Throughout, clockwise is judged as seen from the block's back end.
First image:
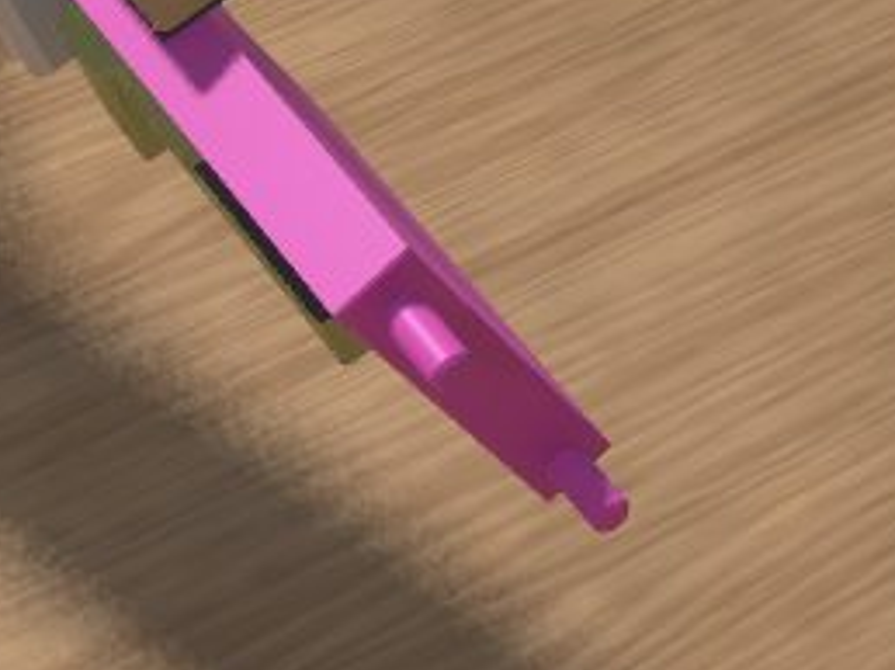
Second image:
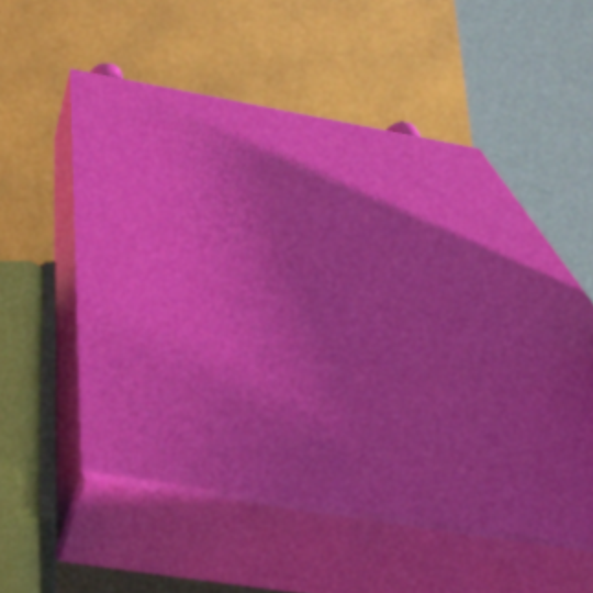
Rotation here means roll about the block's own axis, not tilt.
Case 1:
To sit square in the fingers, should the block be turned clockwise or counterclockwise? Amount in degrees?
12° counterclockwise
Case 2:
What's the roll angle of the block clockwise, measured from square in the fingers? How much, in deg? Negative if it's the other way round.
12
